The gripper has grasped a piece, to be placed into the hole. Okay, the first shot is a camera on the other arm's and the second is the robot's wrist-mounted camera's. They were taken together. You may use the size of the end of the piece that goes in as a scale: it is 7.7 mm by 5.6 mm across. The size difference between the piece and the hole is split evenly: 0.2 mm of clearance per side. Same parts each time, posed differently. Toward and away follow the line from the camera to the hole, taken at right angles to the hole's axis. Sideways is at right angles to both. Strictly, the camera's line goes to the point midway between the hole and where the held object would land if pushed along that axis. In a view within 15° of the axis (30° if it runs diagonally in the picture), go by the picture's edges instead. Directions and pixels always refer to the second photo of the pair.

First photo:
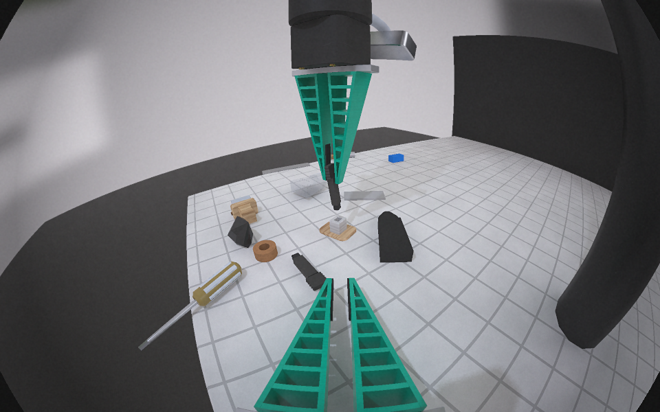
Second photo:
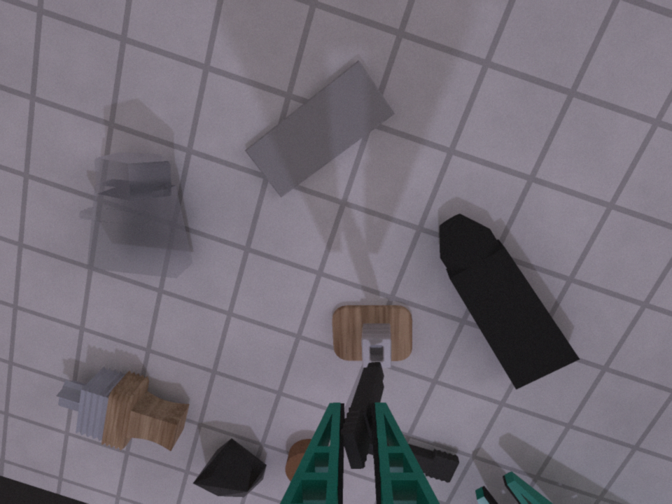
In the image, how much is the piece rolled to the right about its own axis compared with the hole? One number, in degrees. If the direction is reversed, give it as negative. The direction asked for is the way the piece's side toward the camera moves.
-12

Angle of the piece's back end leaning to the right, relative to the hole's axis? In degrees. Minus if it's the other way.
-9

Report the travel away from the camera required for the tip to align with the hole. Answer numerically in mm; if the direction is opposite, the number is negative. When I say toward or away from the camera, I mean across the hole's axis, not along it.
0

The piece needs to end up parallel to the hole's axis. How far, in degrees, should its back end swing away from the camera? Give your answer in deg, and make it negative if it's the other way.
0
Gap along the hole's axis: 12 mm

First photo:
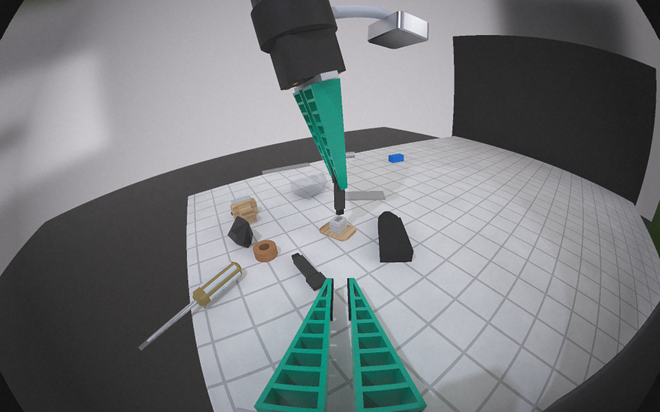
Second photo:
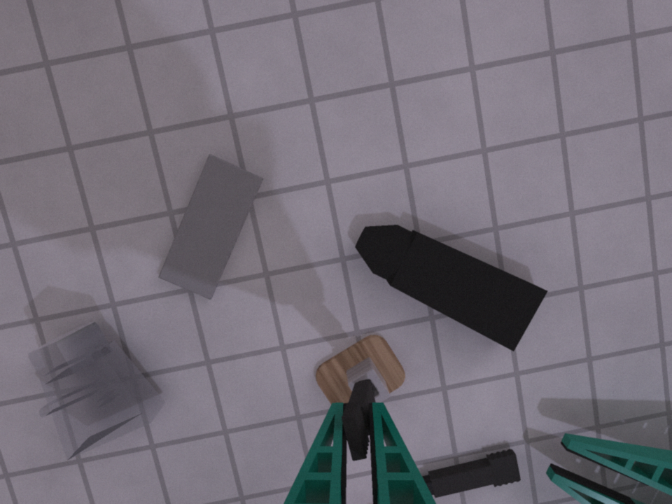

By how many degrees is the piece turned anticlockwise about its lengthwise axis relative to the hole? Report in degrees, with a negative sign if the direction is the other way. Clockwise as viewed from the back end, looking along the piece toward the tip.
-17

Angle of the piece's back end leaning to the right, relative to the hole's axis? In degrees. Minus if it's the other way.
-9

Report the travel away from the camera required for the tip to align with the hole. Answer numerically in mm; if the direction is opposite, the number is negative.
3

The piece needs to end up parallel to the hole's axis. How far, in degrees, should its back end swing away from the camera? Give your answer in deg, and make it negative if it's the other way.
8
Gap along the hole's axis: 4 mm

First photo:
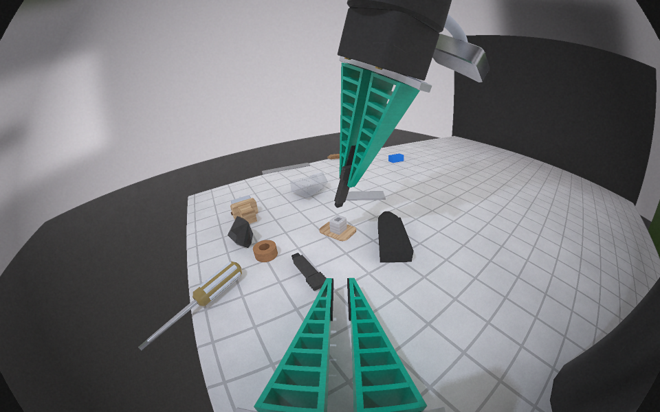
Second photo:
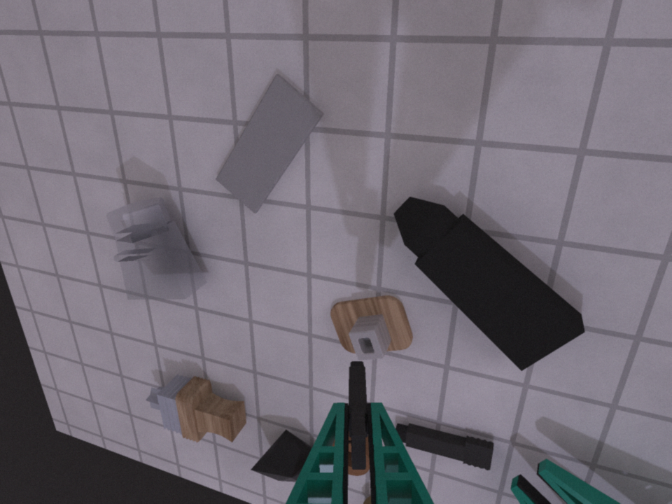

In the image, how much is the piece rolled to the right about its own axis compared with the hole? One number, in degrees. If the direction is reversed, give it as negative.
17

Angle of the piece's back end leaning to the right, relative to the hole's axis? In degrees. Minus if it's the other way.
15

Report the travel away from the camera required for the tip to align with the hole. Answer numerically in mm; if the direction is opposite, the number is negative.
1

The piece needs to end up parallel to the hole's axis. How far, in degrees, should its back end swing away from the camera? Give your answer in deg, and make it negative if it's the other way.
12
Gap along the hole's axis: 17 mm

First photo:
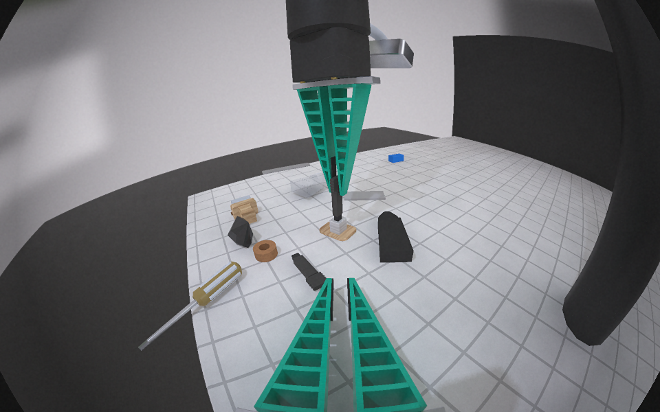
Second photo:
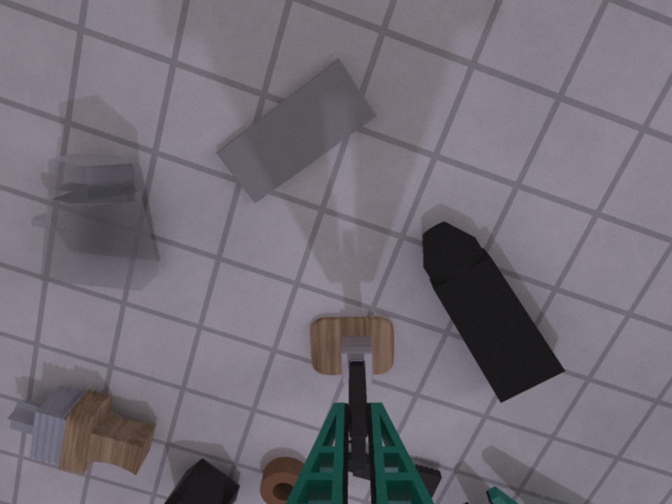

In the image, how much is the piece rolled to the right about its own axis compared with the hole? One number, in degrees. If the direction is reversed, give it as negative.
0

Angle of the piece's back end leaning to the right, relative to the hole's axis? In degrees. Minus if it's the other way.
0

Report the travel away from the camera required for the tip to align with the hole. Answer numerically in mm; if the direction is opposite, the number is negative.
0

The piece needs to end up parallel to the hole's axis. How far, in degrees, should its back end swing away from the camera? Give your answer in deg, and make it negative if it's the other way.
0
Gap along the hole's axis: 0 mm
